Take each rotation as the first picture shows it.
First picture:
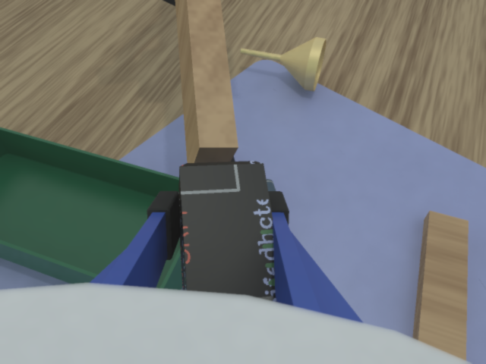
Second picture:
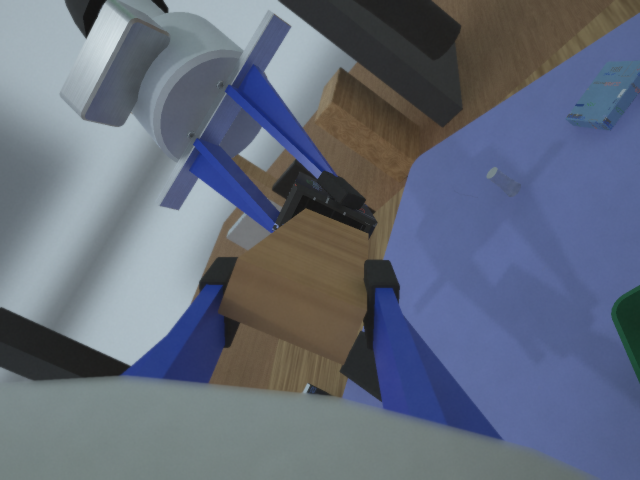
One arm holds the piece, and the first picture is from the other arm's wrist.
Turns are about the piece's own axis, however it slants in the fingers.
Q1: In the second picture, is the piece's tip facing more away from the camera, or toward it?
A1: Away
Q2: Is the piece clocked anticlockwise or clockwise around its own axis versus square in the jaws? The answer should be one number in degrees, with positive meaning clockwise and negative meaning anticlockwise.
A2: -20.7
